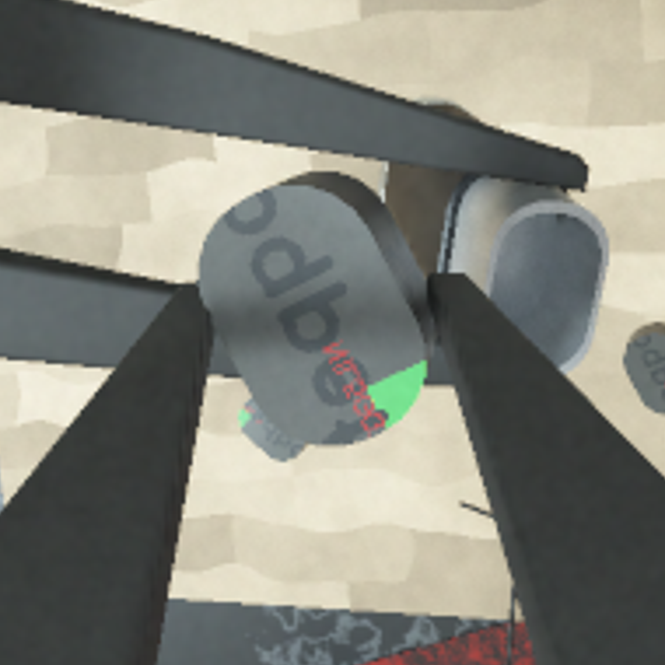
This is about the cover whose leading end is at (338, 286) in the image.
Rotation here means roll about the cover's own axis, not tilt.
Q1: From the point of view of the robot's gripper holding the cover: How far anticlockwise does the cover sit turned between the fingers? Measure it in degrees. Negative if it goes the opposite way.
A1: 26

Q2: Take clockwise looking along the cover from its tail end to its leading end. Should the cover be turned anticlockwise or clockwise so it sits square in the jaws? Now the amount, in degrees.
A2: 26° clockwise

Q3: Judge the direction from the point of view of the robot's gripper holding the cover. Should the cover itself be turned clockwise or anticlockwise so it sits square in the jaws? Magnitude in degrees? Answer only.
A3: 26° clockwise

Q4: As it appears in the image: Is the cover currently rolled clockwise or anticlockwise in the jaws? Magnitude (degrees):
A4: 26° anticlockwise
